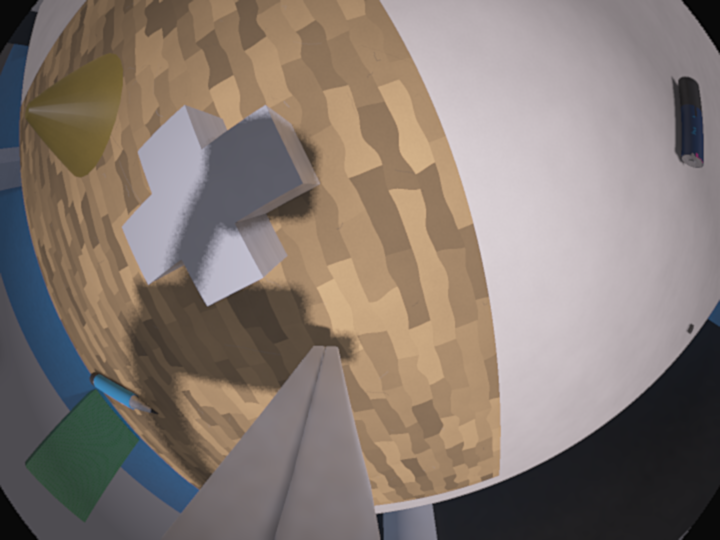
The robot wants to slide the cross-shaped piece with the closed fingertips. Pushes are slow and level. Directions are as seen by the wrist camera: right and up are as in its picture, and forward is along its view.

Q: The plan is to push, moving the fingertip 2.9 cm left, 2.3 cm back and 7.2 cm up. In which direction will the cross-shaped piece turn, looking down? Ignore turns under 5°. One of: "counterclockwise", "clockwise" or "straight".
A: counterclockwise
